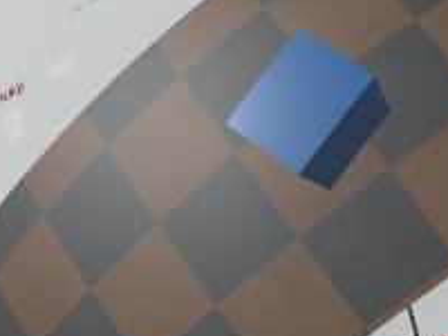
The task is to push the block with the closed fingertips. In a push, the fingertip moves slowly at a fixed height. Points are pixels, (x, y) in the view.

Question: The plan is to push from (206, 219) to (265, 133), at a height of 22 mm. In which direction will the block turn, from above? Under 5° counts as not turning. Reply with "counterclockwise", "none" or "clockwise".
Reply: clockwise
